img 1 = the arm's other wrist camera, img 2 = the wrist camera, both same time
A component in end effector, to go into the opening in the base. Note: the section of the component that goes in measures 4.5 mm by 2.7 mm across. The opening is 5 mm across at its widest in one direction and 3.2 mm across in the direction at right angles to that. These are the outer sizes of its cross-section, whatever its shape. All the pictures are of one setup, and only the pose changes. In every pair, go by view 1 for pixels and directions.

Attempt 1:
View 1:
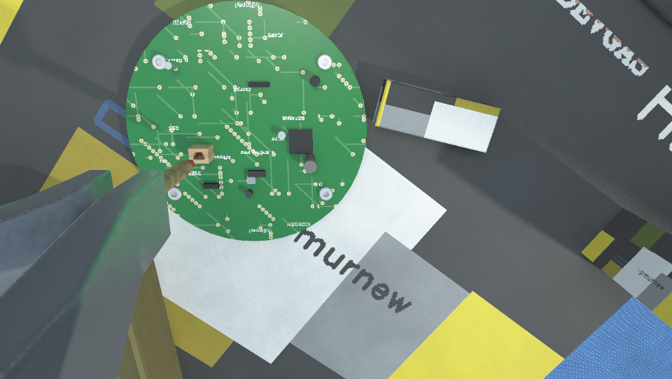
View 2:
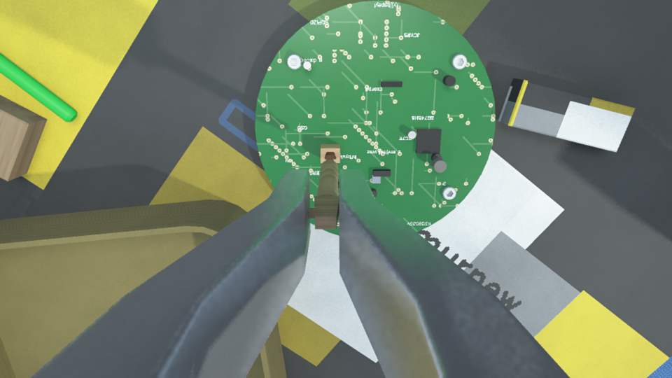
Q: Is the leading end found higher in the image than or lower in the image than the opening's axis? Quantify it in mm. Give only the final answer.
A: 0.0 mm
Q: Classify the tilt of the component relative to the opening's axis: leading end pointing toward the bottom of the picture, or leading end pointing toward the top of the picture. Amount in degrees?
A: 0.0°
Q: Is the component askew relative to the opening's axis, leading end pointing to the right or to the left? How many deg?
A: 0.0°
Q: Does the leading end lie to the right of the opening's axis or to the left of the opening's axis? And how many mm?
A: 0.0 mm
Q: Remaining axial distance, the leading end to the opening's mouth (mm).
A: 12.0 mm

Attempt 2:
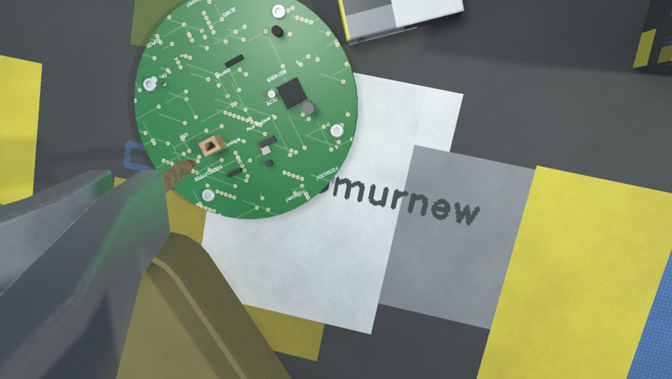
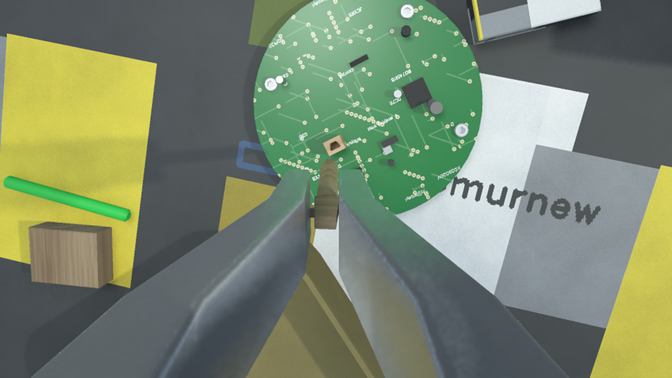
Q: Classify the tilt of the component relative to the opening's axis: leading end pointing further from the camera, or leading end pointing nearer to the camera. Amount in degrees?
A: further, 4.6°
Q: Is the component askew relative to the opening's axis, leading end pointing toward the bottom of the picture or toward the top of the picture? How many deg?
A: up, 9.0°
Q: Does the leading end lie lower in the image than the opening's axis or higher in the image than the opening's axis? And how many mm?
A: lower, 5.2 mm
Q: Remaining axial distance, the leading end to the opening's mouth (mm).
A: 23.7 mm

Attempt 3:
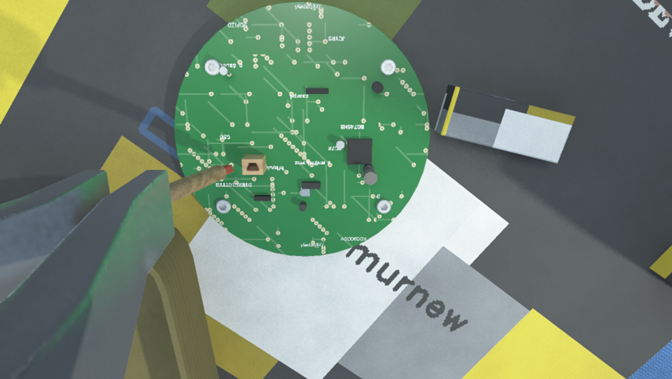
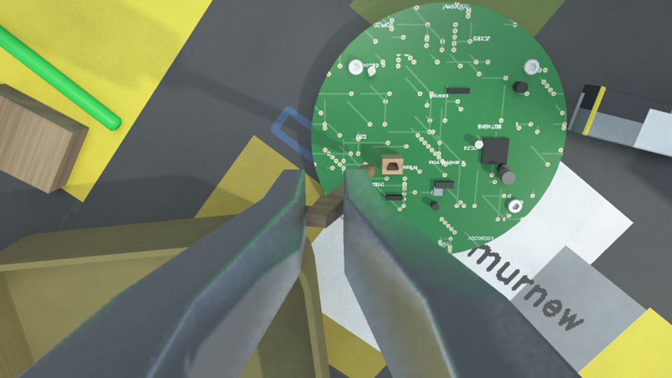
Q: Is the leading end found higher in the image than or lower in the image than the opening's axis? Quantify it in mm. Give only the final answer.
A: 0.0 mm
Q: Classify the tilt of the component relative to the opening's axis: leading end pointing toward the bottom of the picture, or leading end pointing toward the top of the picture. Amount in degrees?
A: down, 1.1°
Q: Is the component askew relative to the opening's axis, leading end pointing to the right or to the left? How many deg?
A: right, 16.2°
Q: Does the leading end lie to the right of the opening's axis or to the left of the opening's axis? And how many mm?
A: left, 9.1 mm
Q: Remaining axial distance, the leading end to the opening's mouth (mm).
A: 1.4 mm
